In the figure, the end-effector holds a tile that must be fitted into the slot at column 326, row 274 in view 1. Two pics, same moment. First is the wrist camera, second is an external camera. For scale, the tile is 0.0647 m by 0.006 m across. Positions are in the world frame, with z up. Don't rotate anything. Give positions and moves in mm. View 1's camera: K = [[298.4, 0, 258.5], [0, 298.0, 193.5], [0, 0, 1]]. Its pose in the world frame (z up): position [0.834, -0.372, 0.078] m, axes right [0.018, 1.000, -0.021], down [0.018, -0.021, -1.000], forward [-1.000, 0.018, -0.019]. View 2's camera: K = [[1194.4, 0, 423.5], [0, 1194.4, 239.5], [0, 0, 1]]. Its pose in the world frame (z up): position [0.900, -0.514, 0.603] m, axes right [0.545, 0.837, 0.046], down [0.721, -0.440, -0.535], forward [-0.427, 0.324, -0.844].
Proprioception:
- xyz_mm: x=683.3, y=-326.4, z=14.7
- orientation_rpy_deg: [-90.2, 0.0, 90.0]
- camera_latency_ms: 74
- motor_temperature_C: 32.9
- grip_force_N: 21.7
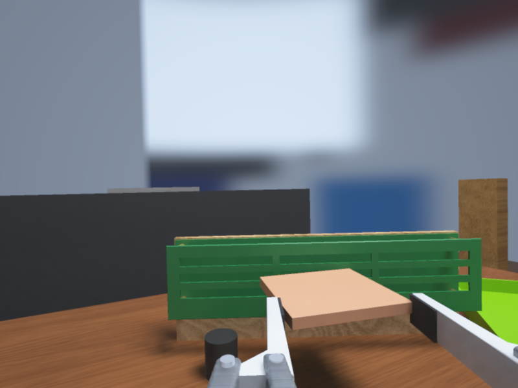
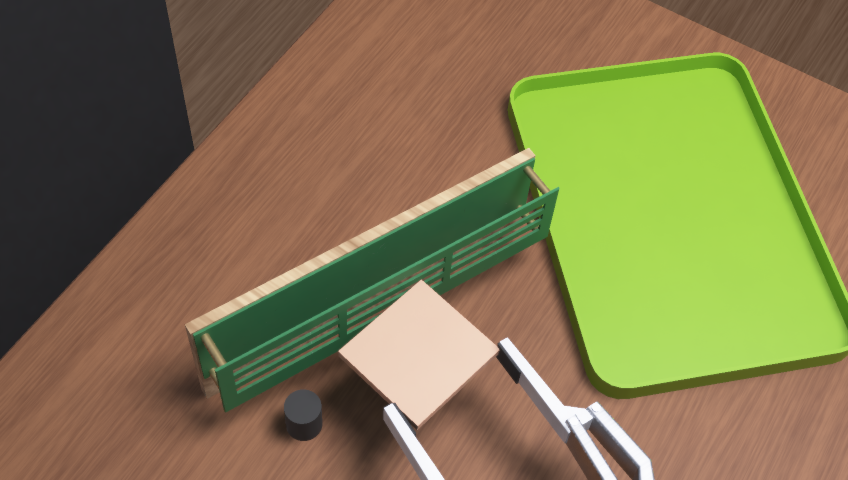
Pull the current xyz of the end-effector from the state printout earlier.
x=683.3, y=-326.4, z=14.7

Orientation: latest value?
[-90.2, 0.0, 90.0]

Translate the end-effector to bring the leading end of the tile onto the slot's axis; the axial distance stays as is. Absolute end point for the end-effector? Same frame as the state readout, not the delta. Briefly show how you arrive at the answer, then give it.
Now at x=683.3, y=-326.4, z=14.7
Move by x=0.0, y=15.3, z=-1.0
x: 683.3 + 0.0 = 683.3
y: -326.4 + 15.3 = -311.1
z: 14.7 - 1.0 = 13.7
=> x=683.3, y=-311.1, z=13.7
